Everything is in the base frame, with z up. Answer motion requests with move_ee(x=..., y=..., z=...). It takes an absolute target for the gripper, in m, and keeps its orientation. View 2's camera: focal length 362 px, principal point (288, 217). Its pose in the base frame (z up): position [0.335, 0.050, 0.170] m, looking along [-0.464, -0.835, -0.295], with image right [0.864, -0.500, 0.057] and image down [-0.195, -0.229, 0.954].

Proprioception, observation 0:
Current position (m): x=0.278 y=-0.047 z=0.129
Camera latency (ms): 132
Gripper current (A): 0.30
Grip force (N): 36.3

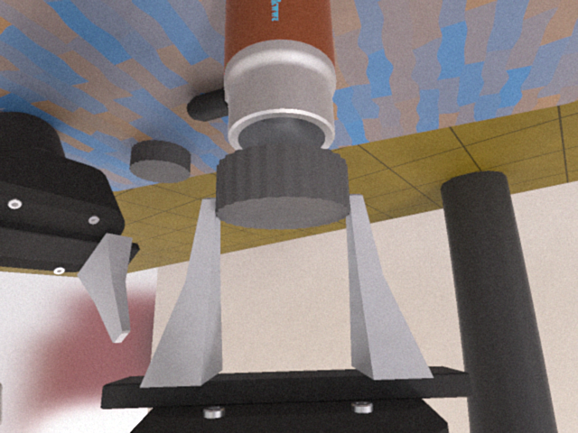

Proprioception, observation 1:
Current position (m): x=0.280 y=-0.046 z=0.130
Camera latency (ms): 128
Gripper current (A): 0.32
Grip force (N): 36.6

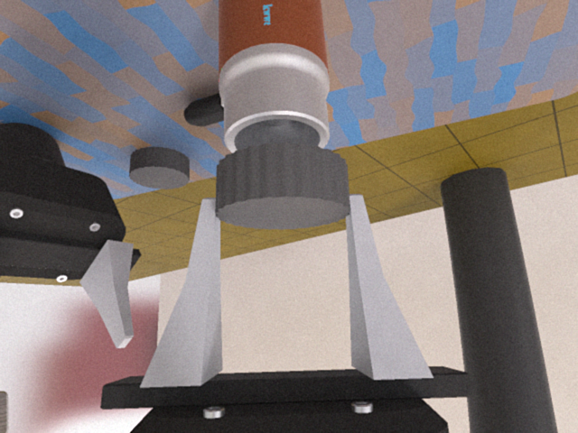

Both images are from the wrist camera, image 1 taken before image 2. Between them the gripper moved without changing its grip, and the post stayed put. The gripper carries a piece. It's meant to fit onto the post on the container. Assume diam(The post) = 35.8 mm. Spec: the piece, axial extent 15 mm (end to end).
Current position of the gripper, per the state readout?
x=0.280 y=-0.046 z=0.130

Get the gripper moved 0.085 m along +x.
move_ee(x=0.365, y=-0.046, z=0.130)

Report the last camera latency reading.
128 ms
